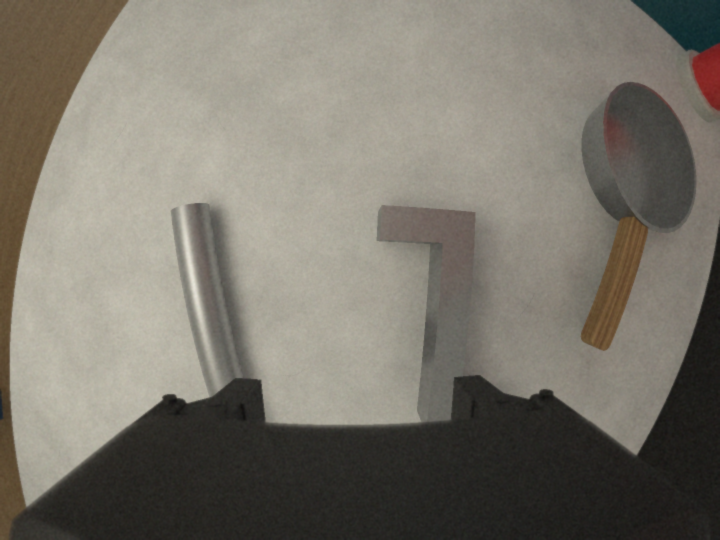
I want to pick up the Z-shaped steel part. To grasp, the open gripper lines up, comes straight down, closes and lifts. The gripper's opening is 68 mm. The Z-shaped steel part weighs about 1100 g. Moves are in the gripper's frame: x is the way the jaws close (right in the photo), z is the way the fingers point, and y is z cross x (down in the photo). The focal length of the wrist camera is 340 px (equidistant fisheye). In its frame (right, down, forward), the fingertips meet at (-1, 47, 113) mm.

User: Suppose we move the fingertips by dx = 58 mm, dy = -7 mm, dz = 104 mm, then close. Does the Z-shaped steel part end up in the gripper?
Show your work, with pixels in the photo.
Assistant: Open fingertips: (394, 321) and (492, 318)
Their height above the table: 12 mm
Way in: clear.
The fingers overlap it by 22 mm from their tips.
Width at the pads: 20 mm
Once gripped, the pads press on it head-on.
Weight: about 1100 g
Center of mass: (445, 323), 1 mm horizontally from the middle of where it's gripped
The pads can hold that.
Answer: Yes

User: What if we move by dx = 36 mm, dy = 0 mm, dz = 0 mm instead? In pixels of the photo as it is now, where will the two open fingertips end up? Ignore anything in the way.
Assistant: (363, 402) and (538, 388)

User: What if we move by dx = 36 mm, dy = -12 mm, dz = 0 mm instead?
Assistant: (364, 371) and (542, 359)

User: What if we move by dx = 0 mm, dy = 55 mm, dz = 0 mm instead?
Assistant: (279, 511) and (439, 508)

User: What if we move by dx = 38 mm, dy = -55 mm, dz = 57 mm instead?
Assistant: (364, 246) and (494, 245)

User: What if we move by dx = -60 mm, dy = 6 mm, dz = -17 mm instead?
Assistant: (110, 414) and (277, 439)

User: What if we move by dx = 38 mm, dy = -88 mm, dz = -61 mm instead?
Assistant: (375, 43) and (666, 102)

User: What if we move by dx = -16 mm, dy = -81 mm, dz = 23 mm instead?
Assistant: (234, 184) and (400, 179)

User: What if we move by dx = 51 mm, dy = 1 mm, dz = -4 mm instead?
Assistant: (408, 409) and (574, 389)
